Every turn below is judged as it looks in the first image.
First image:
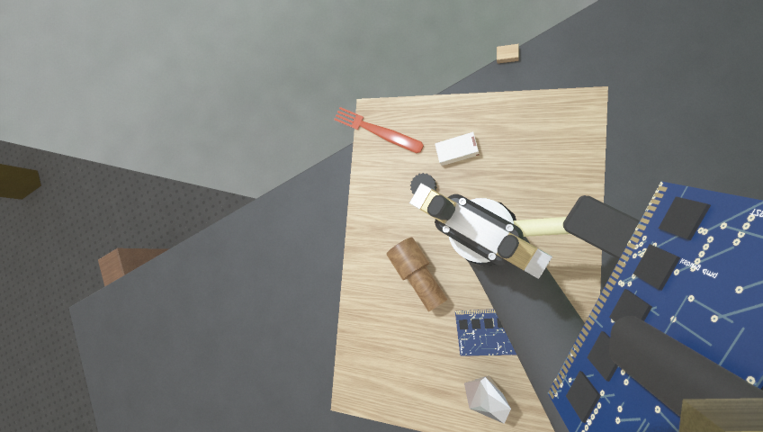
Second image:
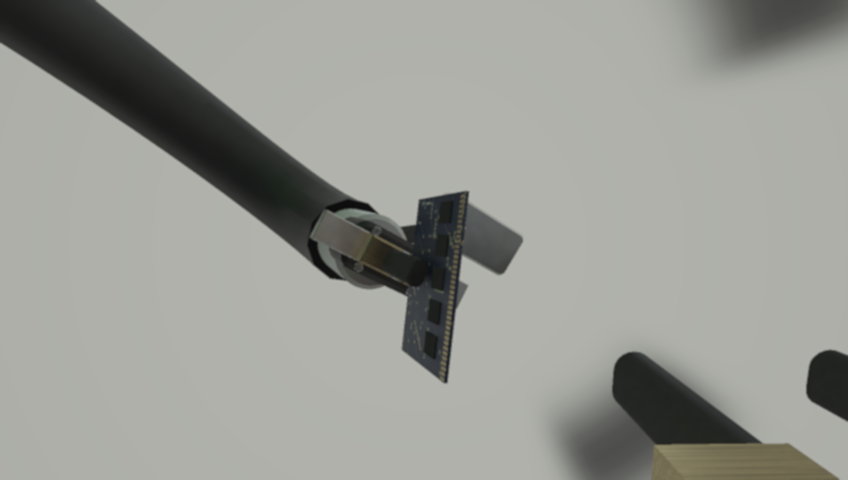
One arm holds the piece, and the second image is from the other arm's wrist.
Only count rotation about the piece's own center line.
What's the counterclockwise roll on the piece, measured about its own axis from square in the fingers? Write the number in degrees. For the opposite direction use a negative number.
-20
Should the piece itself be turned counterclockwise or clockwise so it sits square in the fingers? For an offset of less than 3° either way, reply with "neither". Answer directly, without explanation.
Counterclockwise
